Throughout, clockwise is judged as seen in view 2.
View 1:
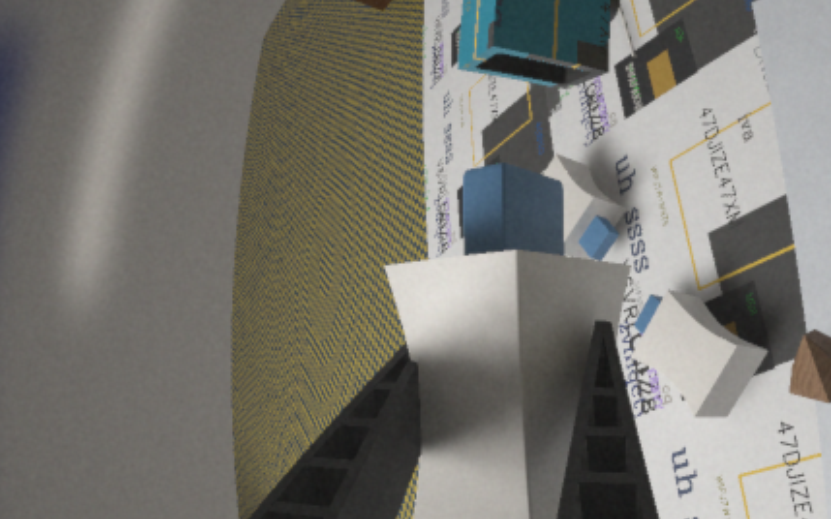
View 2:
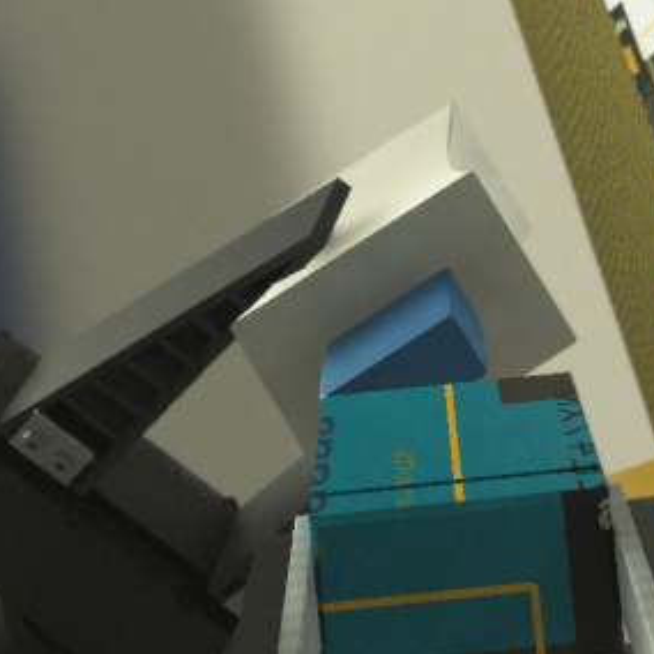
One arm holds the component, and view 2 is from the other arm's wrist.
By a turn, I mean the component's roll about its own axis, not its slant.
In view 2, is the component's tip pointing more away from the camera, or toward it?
Toward
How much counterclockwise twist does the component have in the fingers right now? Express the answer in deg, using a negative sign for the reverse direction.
-21
